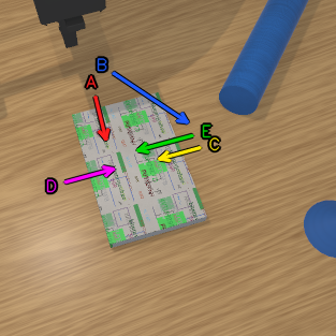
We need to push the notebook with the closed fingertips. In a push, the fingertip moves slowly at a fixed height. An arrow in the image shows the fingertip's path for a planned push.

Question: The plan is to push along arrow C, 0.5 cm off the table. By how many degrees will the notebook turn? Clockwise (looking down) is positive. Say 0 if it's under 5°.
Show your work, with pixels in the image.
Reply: The push goes from (199, 147) to (160, 158).
In the image, it goes mostly left.
The center of mass is at (135, 165).
The push's line passes through the center of mass.
Pushing left, through the center of mass, slides it with almost no turn.
Answer: 0
